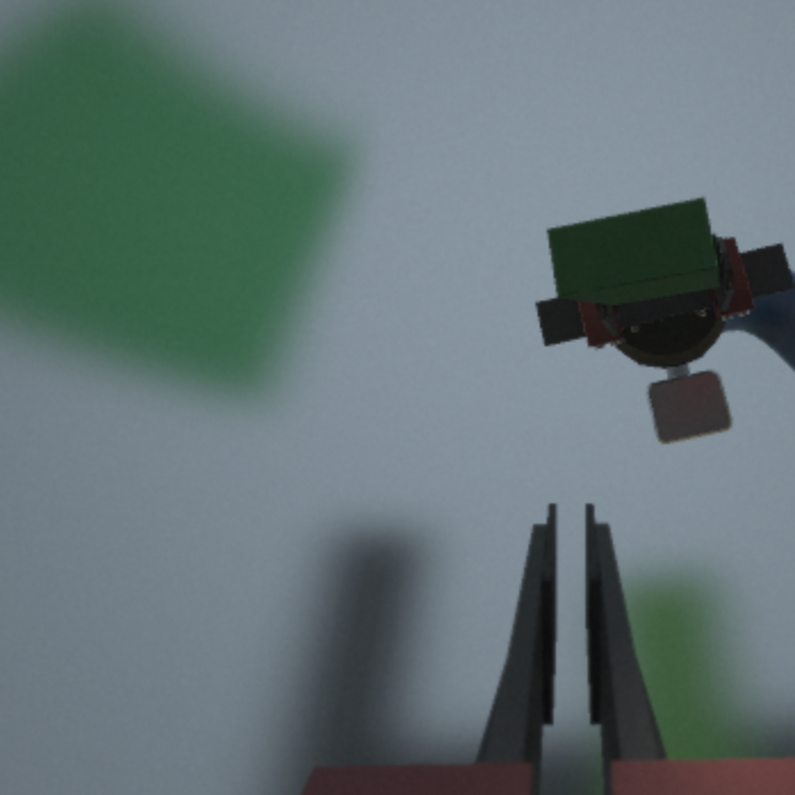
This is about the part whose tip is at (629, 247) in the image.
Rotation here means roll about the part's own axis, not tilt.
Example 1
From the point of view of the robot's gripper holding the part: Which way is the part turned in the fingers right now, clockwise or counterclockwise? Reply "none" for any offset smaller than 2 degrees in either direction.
counterclockwise

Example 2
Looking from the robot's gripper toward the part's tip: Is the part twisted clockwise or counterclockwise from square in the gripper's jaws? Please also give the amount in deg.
counterclockwise, 4 degrees

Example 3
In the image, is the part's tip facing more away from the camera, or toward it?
toward

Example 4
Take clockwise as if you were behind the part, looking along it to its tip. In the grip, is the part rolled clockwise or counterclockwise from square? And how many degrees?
counterclockwise, 4 degrees

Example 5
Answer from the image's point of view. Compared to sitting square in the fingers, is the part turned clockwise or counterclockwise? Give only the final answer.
clockwise
